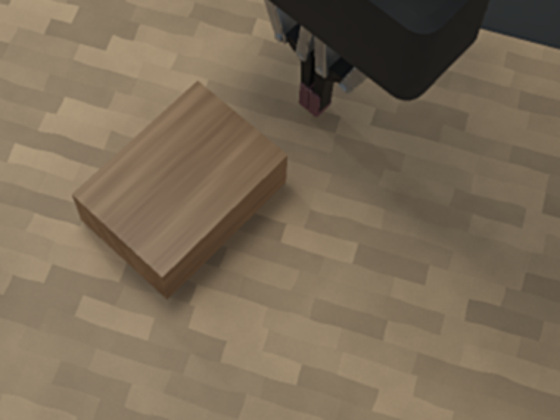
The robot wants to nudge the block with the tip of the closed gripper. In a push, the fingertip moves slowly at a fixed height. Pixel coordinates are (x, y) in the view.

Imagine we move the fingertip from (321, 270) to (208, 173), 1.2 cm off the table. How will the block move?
It slides, and turns counterclockwise by about 25° (seen from above).
